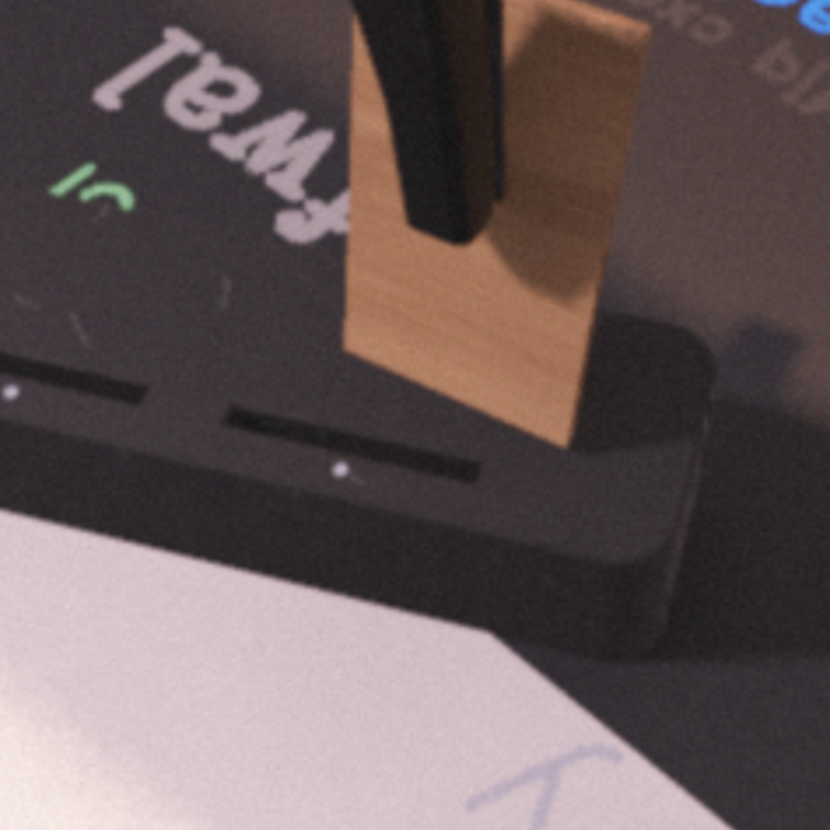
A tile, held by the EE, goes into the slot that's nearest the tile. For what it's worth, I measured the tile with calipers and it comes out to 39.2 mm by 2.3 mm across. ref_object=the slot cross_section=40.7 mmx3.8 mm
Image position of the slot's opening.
(352, 442)
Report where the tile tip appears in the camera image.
(456, 393)
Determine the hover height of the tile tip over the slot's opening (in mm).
2.8 mm
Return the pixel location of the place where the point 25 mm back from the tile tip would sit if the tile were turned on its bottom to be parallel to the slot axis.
(446, 292)
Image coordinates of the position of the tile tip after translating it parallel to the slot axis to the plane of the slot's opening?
(457, 404)
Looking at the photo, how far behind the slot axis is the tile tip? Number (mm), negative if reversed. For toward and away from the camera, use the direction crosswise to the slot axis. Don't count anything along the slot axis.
3.9
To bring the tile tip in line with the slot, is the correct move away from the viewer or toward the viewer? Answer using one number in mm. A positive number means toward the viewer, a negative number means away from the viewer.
3.9
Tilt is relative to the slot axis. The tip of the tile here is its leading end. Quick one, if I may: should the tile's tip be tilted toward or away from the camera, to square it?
Away
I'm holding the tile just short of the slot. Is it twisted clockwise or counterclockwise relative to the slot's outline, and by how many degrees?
Clockwise, 12 degrees.
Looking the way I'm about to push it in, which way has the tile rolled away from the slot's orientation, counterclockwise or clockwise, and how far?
Clockwise, 12°.
